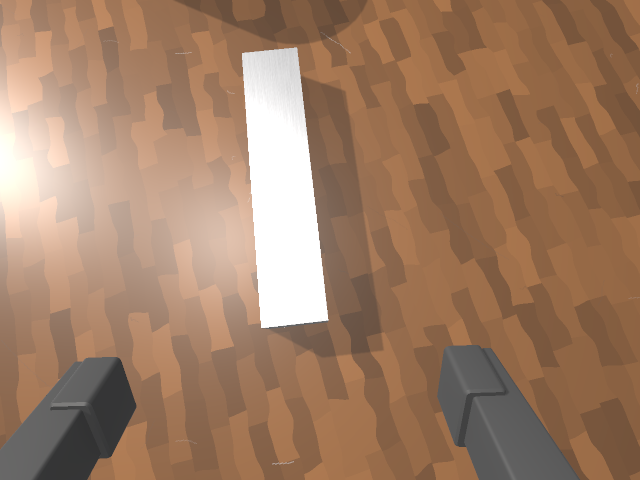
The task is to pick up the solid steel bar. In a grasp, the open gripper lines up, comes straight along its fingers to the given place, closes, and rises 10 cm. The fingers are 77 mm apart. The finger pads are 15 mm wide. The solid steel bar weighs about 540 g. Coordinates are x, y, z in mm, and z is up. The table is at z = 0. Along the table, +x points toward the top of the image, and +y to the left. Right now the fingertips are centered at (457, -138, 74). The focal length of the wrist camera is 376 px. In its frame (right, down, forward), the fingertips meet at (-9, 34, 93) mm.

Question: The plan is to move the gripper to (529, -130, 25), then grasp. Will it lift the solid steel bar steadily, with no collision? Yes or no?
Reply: No
